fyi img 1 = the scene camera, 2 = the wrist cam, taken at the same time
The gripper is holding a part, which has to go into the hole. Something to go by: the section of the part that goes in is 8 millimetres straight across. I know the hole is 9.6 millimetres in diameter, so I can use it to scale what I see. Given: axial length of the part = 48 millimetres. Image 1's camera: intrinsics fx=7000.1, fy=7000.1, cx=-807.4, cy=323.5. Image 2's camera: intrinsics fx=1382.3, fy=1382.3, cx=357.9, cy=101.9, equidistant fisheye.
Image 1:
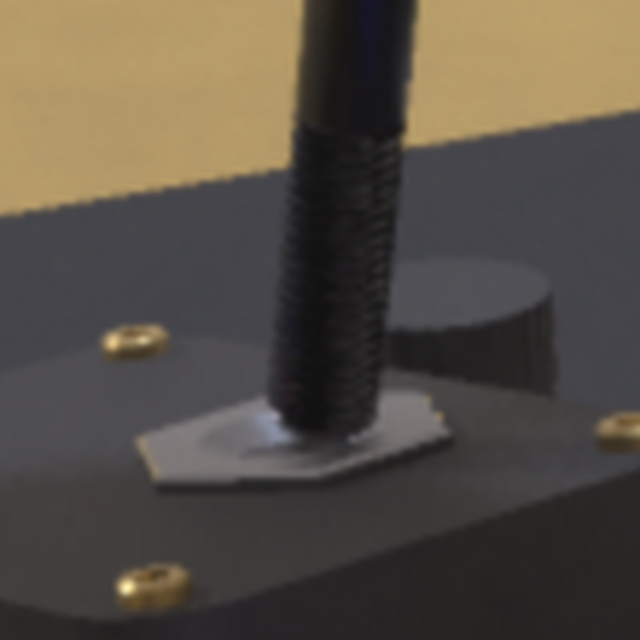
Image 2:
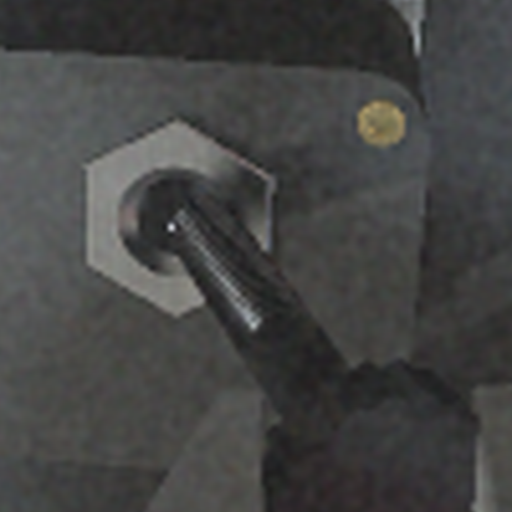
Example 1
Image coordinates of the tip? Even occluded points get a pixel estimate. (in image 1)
(321, 412)
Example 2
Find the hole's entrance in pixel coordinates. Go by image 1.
(291, 431)
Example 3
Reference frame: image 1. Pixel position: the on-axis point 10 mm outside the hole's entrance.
(272, 295)
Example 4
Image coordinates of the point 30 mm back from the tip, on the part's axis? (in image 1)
(356, 49)
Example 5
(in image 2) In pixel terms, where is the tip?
(201, 225)
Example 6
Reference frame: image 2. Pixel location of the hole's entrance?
(176, 223)
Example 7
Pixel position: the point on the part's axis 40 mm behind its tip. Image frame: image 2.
(346, 437)
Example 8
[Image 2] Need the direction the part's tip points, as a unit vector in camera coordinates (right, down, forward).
[-0.40, -0.38, 0.84]
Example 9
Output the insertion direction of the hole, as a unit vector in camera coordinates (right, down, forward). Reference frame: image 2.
[0.00, -0.33, 0.95]
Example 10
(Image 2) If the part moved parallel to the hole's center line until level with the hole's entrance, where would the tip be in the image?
(203, 219)
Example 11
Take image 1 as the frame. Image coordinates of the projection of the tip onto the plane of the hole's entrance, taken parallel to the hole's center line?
(324, 434)
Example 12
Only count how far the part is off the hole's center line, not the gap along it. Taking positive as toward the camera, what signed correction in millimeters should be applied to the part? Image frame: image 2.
-1 mm
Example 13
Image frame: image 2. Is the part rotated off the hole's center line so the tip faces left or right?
left
